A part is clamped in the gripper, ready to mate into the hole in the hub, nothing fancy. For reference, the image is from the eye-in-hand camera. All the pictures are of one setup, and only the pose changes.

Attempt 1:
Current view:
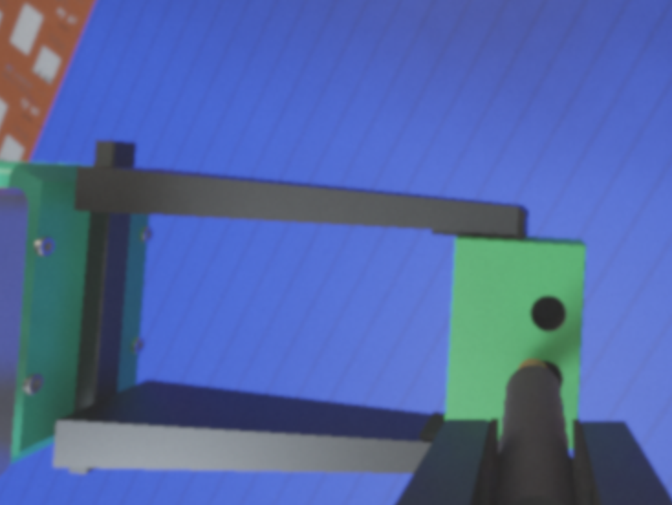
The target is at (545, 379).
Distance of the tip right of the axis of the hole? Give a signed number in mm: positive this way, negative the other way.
-3.0
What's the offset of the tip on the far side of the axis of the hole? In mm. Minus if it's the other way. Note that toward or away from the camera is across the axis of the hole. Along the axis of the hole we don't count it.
-1.8
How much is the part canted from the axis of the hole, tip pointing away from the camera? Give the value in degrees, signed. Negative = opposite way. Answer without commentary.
0
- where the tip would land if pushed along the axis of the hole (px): (532, 372)

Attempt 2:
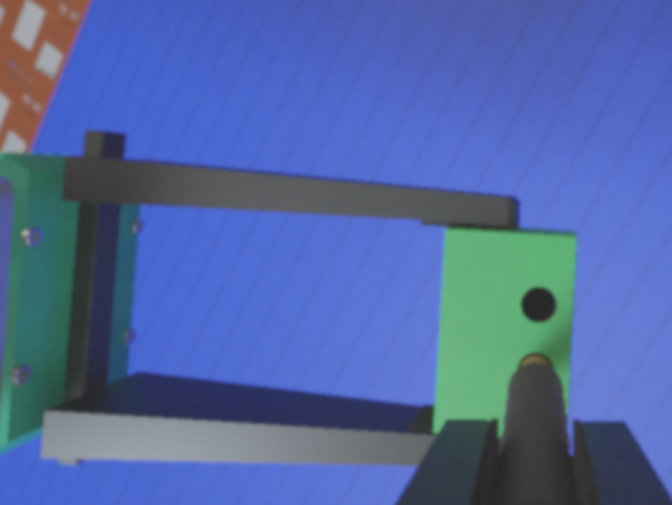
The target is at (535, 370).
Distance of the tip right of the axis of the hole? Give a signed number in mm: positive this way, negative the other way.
0.0
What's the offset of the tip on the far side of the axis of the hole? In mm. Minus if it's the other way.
0.0
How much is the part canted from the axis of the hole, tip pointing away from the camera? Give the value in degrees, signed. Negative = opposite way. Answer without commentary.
0
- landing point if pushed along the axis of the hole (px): (535, 370)

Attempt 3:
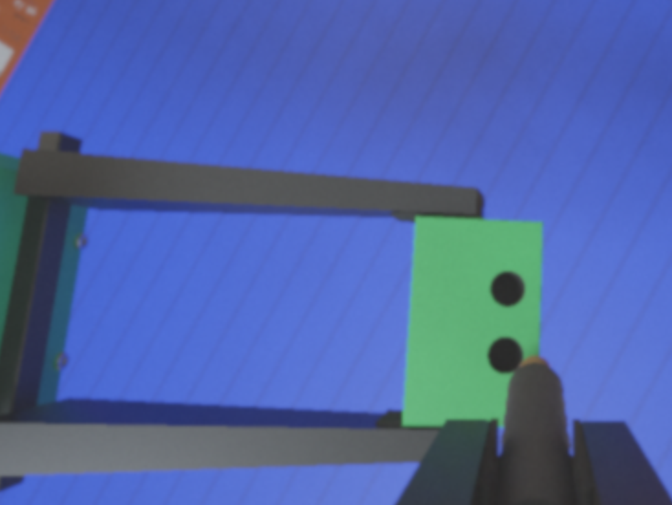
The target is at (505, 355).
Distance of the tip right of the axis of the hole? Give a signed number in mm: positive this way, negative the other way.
7.1
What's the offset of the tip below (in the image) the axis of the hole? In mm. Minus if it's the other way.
3.6
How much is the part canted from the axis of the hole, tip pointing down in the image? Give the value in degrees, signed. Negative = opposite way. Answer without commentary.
-9
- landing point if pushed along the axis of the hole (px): (534, 370)

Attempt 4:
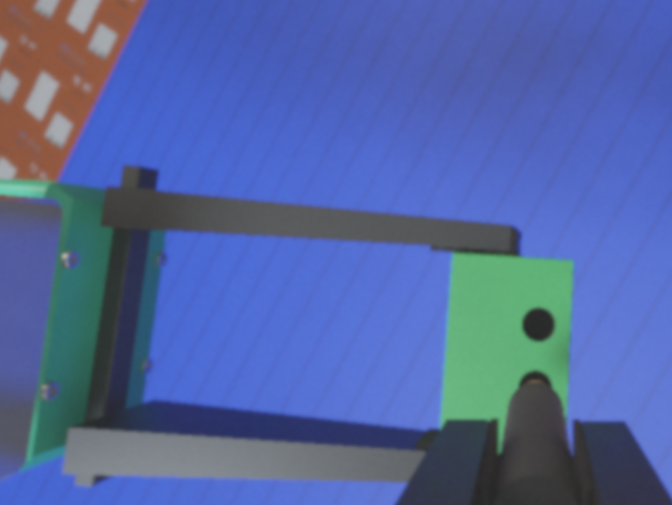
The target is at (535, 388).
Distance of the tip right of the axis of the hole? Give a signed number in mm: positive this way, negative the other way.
0.0
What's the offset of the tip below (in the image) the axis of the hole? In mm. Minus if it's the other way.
-0.1
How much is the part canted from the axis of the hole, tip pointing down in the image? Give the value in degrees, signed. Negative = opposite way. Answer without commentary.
0
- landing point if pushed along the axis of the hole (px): (535, 387)

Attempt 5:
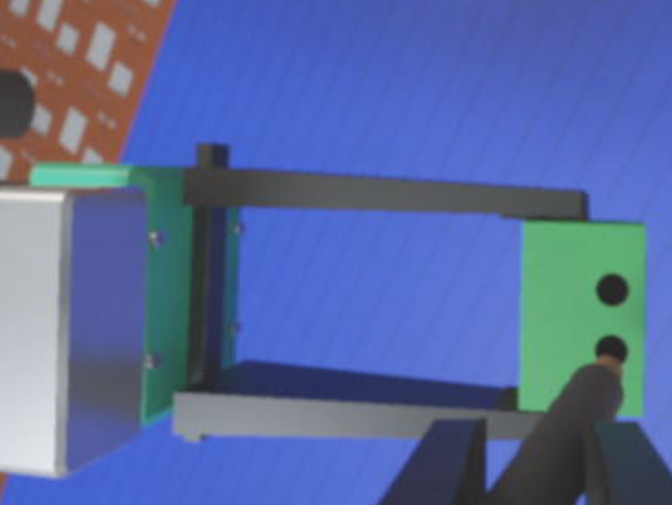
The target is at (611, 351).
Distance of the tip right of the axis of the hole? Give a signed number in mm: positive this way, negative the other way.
-1.7
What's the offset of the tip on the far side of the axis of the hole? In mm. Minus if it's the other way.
0.7
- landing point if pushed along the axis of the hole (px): (605, 354)

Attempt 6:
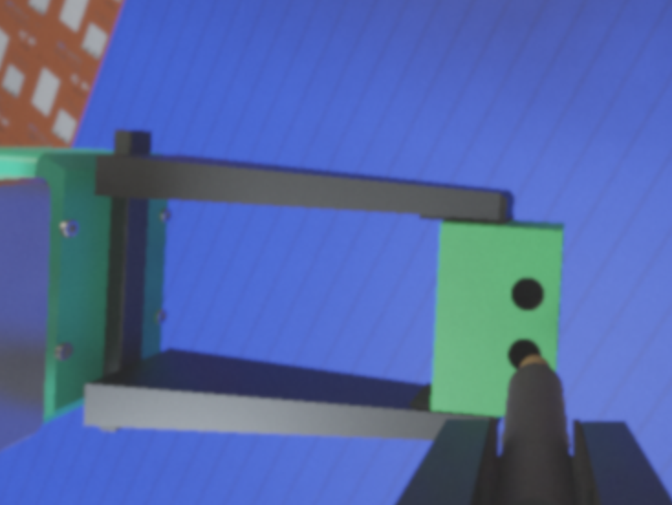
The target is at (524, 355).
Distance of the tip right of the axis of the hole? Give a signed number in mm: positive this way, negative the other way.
3.4
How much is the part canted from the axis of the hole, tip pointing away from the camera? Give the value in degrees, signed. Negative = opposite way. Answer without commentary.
3
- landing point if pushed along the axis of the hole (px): (537, 356)

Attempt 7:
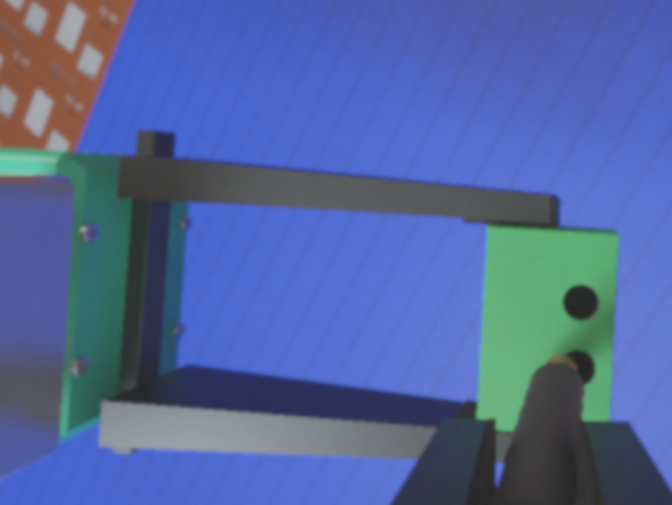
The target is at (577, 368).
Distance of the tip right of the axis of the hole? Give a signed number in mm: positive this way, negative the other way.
-4.2
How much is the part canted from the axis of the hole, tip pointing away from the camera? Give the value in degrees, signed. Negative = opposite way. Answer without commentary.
0
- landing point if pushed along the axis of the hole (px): (560, 368)

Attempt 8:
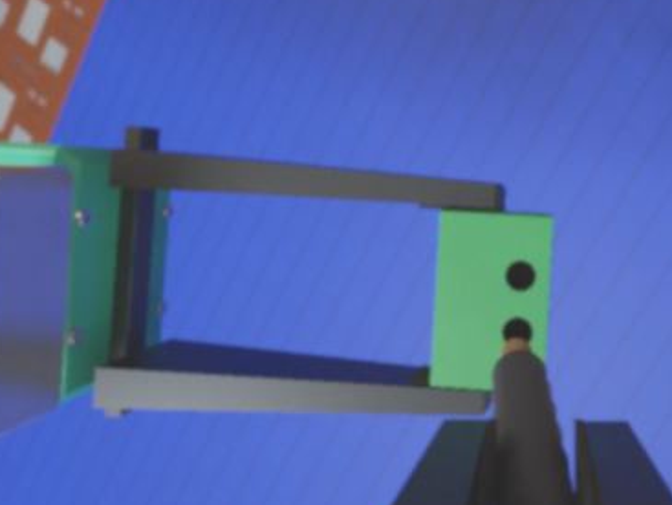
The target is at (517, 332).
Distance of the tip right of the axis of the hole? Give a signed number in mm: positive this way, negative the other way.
0.5
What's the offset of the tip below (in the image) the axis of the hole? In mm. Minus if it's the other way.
-1.4
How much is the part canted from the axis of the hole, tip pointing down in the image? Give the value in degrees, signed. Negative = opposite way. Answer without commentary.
-4
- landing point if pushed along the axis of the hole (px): (519, 327)
